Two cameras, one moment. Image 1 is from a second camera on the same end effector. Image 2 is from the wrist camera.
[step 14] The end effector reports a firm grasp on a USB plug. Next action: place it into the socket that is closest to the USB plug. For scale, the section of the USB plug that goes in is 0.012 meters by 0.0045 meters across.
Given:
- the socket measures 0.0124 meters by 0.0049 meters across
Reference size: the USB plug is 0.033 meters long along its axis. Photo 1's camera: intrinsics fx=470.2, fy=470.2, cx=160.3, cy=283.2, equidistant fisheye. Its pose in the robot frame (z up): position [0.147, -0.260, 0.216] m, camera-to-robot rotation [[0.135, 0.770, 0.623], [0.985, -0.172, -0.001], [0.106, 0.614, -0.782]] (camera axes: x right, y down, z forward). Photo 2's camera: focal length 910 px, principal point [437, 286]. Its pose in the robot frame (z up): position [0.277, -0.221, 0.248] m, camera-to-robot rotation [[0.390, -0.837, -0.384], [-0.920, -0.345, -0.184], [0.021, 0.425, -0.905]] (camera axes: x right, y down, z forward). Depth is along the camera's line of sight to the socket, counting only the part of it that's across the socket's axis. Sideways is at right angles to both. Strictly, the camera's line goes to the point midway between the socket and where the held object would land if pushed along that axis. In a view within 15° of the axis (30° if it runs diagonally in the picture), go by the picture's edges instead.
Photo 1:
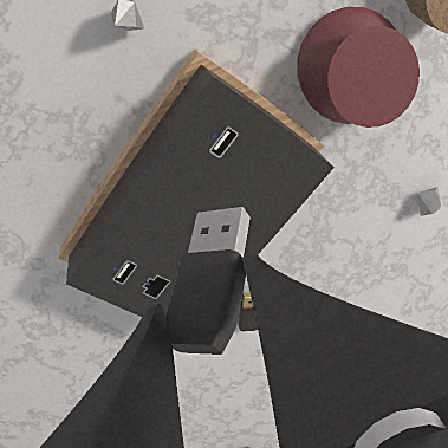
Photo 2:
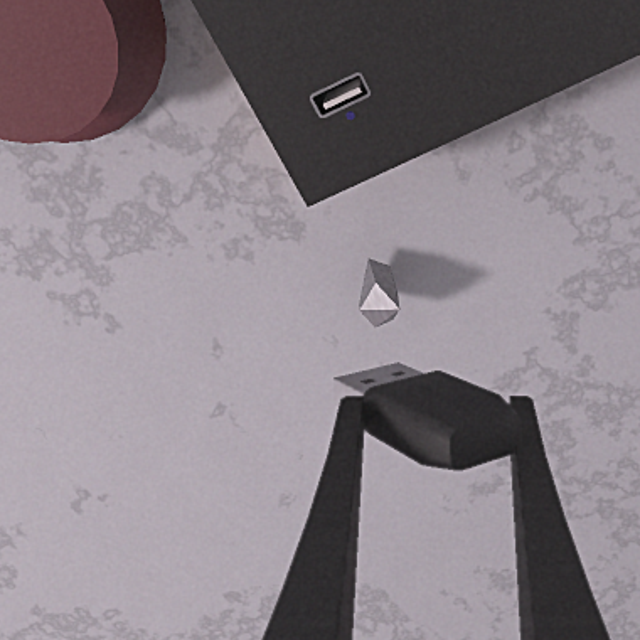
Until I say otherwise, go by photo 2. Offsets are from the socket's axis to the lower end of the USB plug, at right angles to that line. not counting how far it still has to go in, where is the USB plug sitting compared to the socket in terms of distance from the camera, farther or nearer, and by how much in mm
farther, 22.5 mm

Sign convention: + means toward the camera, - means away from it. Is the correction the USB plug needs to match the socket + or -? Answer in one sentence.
The correction is +.

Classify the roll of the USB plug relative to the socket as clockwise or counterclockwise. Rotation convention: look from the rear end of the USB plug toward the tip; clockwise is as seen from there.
Clockwise

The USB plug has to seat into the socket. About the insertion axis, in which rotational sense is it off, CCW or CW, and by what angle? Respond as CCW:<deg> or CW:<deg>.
CW:25

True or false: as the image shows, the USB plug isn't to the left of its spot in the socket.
True

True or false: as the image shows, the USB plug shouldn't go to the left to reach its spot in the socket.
False

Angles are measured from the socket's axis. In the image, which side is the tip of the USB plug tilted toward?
Left

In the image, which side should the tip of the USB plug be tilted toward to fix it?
Right

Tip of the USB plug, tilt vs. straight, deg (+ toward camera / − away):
-22°

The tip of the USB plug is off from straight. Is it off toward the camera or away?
away
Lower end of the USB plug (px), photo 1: [223, 214]
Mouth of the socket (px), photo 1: [223, 142]
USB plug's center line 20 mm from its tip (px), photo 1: [207, 291]
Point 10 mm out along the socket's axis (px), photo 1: [229, 151]
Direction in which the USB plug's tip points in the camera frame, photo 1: [0.23, -0.89, 0.39]
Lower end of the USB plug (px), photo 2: [367, 383]
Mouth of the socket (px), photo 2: [340, 95]
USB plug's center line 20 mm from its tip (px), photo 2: [433, 415]
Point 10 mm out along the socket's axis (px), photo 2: [336, 105]
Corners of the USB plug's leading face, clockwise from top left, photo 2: [331, 377], [398, 361], [401, 388], [334, 405]
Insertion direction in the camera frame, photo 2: [-0.02, -0.42, 0.91]
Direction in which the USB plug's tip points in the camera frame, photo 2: [-0.53, -0.14, 0.84]
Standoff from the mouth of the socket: 88.7 mm
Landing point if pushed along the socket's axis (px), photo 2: [384, 196]
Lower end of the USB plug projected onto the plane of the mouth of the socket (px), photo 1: [173, 105]

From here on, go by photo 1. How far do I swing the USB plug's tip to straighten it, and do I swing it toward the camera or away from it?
16°, away from the camera

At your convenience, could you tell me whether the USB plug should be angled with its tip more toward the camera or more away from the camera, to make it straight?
Away
